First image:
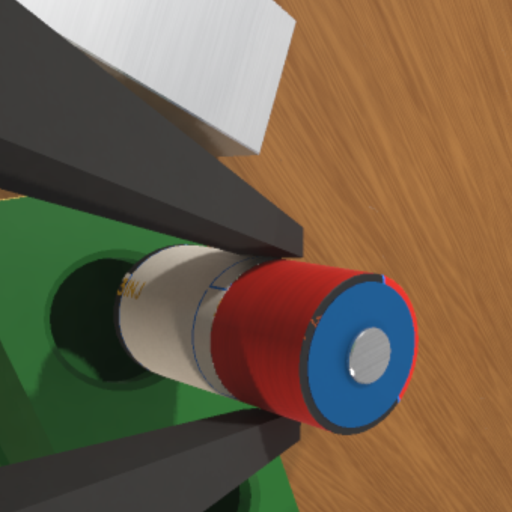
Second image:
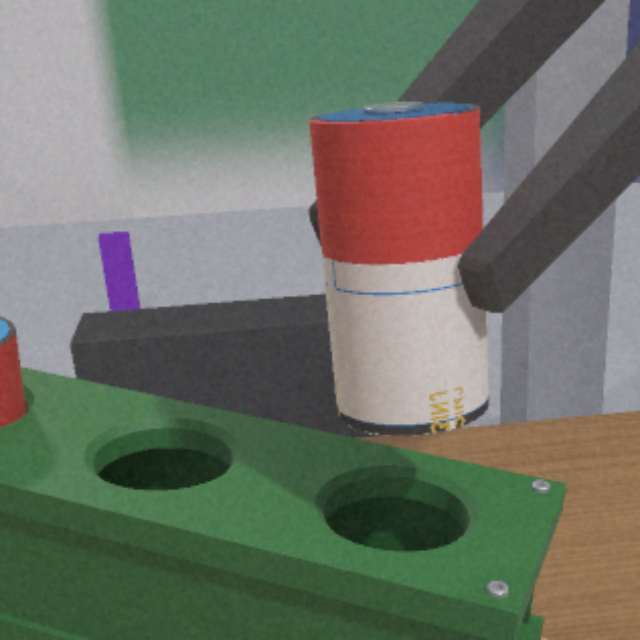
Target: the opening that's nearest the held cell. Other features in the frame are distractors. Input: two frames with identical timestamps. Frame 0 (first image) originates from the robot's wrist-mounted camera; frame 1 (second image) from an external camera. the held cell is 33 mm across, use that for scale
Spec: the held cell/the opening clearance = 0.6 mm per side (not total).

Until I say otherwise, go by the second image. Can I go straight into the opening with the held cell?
Not yet. Swing the held cell's tail end 8° right and 4° to the near side, pivoting on its tip. Move the held cell 2 mm left and 2 mm to the far side. Then push it straight in.
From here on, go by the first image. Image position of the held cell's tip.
[184, 310]
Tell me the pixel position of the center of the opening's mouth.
[127, 320]
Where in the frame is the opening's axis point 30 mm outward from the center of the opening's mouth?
[193, 320]
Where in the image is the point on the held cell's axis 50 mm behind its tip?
[327, 345]
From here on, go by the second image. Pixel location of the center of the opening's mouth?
[397, 505]
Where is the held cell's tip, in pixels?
[413, 407]
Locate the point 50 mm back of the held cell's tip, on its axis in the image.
[397, 170]
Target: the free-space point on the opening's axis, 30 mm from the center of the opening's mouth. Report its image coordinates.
[406, 386]
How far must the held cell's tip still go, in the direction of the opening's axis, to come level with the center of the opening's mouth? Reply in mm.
26 mm
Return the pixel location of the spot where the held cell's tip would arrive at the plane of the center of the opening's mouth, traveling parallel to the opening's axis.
[404, 509]
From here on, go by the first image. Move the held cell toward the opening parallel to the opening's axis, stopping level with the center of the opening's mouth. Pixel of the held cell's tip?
[128, 311]
